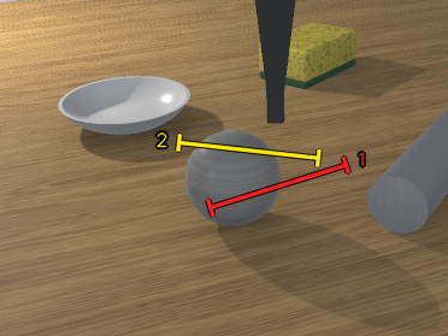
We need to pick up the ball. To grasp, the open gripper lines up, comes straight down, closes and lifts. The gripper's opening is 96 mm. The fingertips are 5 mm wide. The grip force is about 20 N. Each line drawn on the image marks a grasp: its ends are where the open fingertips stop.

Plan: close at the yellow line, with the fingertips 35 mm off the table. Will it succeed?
No.
